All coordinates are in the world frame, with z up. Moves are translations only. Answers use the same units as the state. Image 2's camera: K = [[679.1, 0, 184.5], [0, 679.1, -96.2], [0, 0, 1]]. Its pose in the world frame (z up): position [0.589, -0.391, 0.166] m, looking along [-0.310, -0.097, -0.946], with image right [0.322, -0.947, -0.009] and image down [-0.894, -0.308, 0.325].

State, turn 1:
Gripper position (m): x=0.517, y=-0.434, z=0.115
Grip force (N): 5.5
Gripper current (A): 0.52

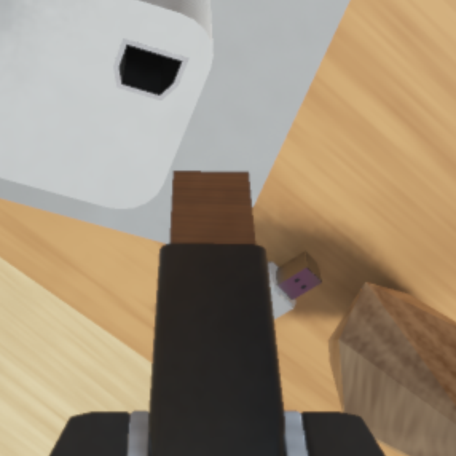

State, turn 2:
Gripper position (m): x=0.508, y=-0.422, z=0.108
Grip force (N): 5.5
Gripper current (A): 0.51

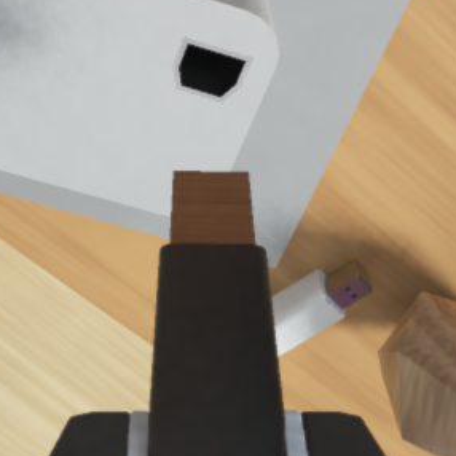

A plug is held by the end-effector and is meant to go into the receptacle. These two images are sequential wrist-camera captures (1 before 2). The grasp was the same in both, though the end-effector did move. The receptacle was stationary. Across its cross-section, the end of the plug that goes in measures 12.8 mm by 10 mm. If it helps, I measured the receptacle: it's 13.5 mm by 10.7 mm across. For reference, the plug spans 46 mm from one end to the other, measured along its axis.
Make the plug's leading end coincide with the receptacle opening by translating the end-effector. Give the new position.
x=0.510, y=-0.422, z=0.073
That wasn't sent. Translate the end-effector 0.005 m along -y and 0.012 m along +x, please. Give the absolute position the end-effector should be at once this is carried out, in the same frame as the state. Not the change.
x=0.520, y=-0.427, z=0.108
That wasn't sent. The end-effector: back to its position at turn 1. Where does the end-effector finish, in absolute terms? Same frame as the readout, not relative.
x=0.517, y=-0.434, z=0.115
